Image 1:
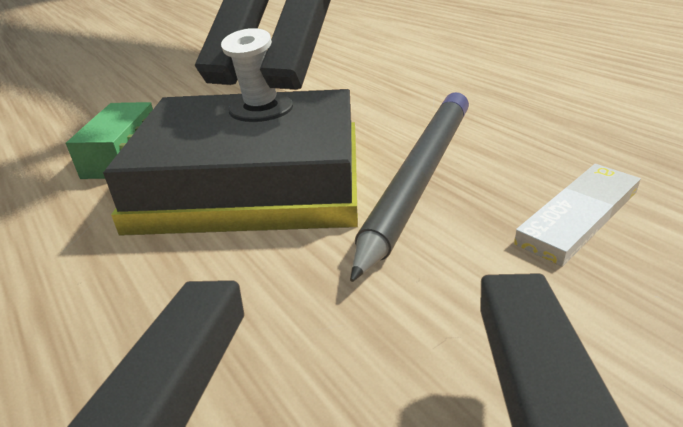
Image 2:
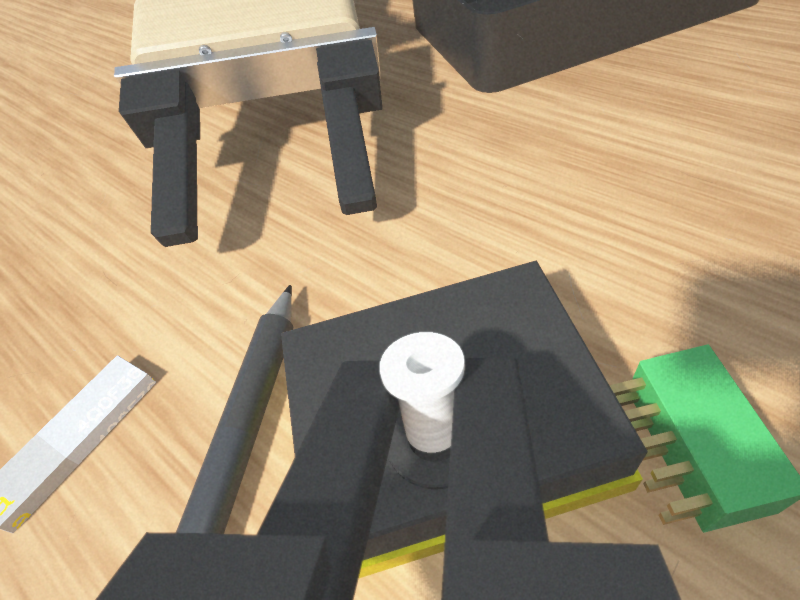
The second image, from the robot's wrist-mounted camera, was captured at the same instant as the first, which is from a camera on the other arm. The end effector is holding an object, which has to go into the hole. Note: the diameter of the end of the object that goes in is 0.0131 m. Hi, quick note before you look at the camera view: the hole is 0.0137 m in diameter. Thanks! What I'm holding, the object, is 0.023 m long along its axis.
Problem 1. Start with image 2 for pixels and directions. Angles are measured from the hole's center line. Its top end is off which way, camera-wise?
Away from the camera.
